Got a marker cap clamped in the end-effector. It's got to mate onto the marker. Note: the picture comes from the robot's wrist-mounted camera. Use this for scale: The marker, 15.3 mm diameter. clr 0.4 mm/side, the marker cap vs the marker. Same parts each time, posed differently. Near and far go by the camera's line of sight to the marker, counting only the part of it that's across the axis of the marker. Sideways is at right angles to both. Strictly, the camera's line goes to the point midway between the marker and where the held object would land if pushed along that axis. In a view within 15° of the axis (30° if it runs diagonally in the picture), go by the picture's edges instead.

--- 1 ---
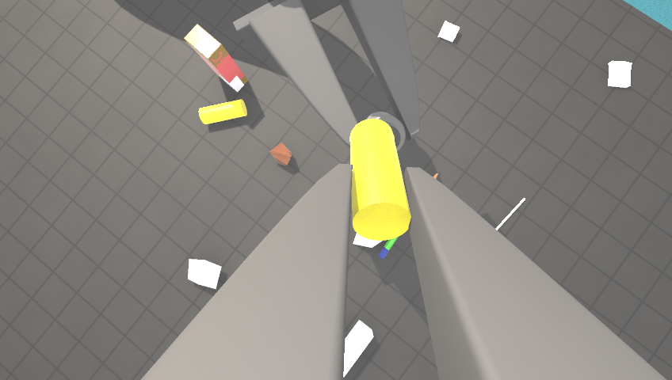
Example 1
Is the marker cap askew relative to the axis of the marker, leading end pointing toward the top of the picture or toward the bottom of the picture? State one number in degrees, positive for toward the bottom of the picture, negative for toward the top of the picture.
-25
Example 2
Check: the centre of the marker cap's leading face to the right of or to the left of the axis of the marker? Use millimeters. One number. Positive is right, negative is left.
-9.0
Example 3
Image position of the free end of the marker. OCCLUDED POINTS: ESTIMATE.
x=388, y=140
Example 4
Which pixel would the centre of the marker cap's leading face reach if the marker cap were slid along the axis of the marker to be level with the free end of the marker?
x=370, y=134
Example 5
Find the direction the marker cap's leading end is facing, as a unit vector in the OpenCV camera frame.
[0.02, -0.69, 0.72]
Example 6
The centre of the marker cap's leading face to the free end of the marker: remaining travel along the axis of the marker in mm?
Can't tell exactly from nearly end-on: probably 8 to 23 mm. A side view would help.

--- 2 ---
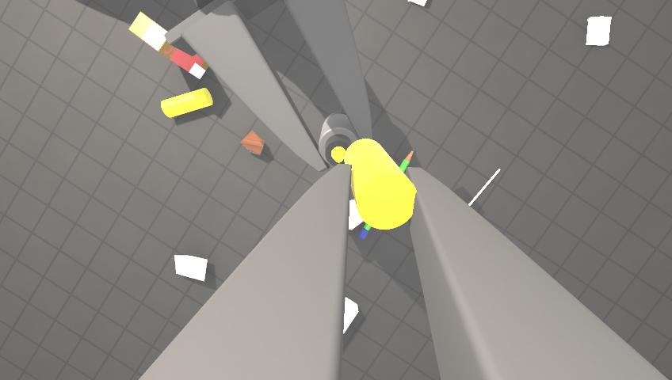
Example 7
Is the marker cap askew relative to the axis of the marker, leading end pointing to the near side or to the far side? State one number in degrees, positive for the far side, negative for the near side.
4
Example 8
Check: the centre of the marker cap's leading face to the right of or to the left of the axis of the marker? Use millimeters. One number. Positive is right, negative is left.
12.4
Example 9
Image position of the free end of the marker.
x=338, y=158
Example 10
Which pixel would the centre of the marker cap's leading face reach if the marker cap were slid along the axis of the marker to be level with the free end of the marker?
x=364, y=158
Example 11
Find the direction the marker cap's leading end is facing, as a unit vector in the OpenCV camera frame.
[-0.05, -0.37, 0.93]
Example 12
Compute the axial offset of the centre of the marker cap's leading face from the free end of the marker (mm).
1.1

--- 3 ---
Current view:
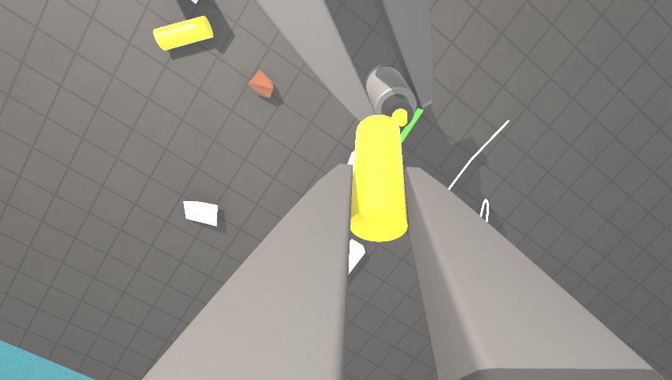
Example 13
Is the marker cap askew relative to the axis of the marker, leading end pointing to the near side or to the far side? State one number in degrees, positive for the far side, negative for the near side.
-5
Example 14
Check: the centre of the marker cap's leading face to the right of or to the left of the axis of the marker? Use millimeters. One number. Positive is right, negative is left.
-12.0
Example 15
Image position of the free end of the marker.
x=402, y=121
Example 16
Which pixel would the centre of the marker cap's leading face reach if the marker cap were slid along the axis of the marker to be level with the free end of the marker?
x=375, y=124
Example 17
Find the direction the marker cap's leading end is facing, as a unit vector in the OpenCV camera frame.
[0.09, -0.75, 0.65]
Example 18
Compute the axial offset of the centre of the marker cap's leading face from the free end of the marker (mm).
8.2

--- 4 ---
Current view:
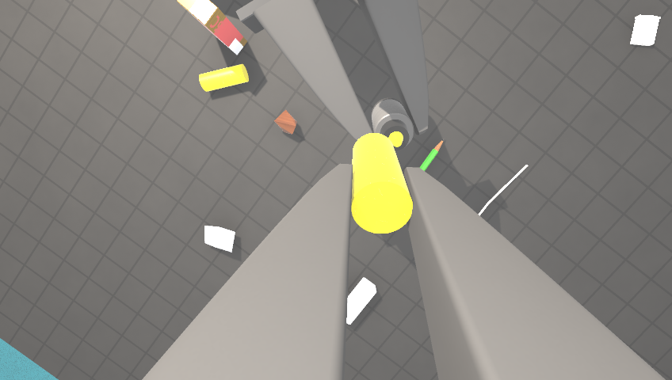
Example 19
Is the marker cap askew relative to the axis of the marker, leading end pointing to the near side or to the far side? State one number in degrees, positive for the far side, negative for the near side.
1
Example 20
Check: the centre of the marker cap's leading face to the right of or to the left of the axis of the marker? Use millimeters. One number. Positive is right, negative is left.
-12.4
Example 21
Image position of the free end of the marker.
x=397, y=142
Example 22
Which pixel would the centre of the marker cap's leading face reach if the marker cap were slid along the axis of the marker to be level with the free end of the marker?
x=372, y=143
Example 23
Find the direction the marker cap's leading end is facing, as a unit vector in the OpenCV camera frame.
[0.06, -0.47, 0.88]
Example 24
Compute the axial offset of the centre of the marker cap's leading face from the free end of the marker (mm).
12.2

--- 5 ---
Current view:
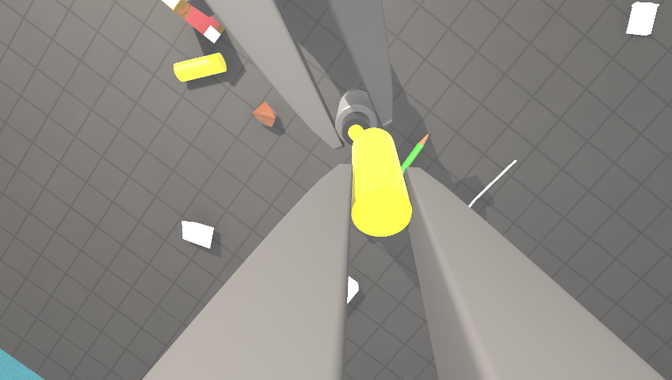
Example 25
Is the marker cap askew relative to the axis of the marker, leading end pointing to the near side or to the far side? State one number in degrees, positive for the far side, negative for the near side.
-2
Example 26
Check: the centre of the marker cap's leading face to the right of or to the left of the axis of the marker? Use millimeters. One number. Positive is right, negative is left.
7.8
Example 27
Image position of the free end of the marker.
x=355, y=137
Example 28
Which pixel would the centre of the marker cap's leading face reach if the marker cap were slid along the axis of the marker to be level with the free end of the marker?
x=373, y=147
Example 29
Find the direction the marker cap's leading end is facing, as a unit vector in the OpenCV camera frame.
[0.05, -0.55, 0.84]
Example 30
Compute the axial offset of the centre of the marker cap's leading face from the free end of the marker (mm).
0.6

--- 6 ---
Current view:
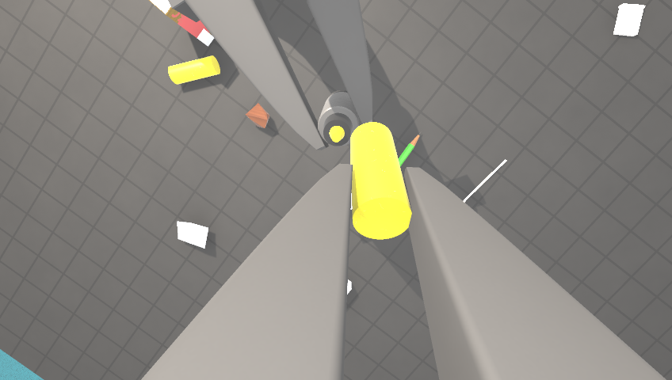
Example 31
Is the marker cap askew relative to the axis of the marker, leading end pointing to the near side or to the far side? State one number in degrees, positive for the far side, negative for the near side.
-9
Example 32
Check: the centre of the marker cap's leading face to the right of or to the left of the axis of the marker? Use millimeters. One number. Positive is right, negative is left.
16.6
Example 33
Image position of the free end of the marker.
x=336, y=137
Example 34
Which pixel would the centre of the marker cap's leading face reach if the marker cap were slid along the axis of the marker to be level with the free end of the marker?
x=370, y=137
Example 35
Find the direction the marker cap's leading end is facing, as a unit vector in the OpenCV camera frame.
[0.02, -0.64, 0.77]
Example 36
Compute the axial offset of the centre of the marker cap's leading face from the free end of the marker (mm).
4.5

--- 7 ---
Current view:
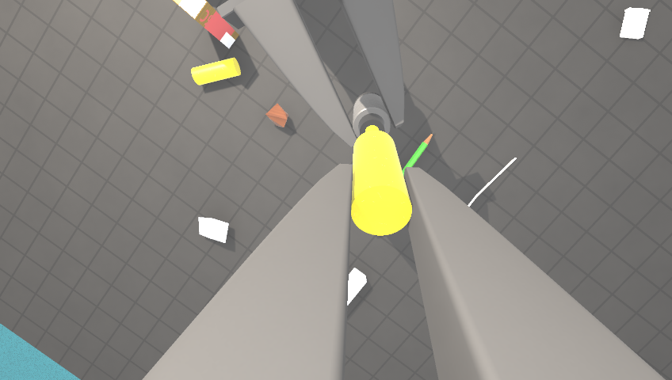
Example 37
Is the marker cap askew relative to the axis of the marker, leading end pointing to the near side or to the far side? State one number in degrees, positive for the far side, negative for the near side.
0
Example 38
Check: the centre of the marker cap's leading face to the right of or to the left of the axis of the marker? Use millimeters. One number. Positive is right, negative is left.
0.0
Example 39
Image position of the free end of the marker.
x=372, y=135
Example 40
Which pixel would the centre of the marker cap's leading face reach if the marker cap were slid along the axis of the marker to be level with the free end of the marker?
x=372, y=135
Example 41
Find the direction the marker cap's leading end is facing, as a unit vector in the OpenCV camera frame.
[0.07, -0.51, 0.86]
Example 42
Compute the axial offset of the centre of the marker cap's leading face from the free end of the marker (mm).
18.6

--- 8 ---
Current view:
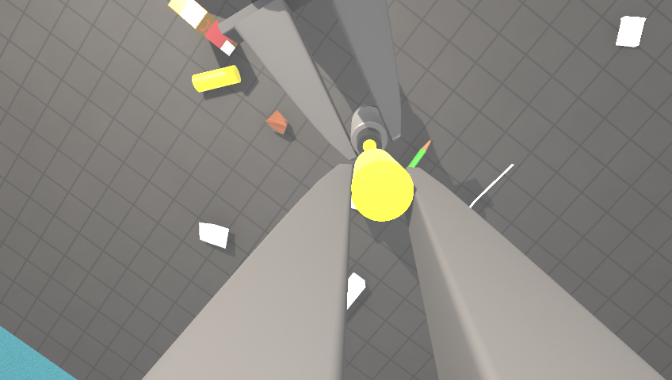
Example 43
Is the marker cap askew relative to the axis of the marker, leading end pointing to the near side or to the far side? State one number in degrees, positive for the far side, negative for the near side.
19
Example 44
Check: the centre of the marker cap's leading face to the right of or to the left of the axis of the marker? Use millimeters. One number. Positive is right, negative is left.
1.5
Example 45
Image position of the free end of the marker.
x=369, y=150
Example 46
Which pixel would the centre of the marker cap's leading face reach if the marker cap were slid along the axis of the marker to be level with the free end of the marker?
x=372, y=152
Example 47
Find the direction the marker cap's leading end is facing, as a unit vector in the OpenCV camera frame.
[0.08, -0.21, 0.97]
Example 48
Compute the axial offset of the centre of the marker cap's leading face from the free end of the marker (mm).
19.2
